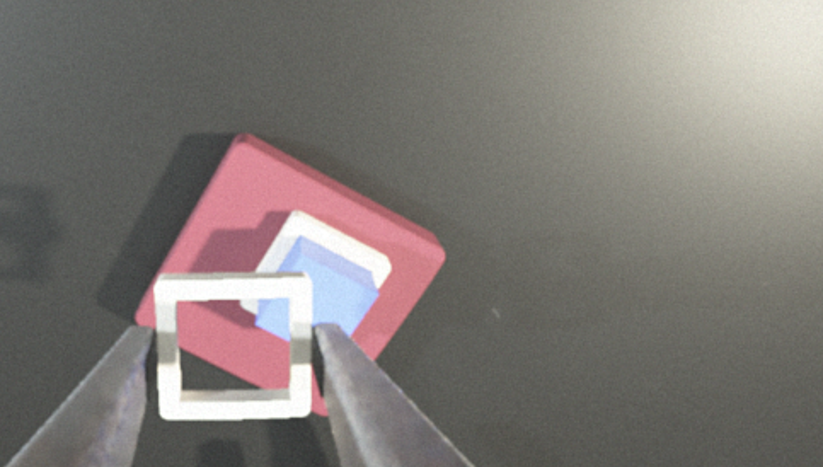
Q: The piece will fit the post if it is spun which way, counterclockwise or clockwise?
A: clockwise

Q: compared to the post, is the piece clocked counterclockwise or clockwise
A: counterclockwise

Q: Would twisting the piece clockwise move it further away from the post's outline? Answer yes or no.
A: No

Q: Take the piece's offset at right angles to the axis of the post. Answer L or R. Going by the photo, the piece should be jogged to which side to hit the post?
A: R

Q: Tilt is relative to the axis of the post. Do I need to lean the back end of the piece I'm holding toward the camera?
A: No.

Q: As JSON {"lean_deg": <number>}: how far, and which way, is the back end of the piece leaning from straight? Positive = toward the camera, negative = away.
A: {"lean_deg": 8.7}

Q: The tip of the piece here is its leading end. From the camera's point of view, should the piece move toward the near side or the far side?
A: Toward the far side.

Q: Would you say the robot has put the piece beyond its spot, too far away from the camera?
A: No

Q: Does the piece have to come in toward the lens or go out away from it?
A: out

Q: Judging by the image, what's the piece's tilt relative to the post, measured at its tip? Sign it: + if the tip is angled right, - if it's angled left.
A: -5.1°
